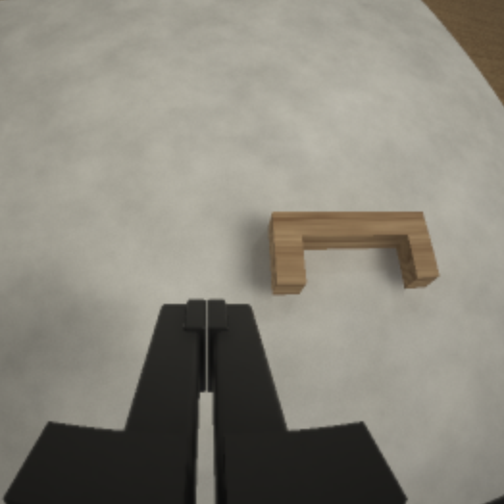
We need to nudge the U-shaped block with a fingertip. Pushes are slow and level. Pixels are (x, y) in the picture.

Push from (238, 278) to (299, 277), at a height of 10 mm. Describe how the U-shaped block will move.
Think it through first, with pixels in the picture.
In the picture, it goes mostly right.
The center of mass is at (352, 242).
The push's line passes below the center of mass.
Pushing right, below the center of mass, turns it counterclockwise.
Answer: It slides, and turns counterclockwise by about 10° (seen from above).
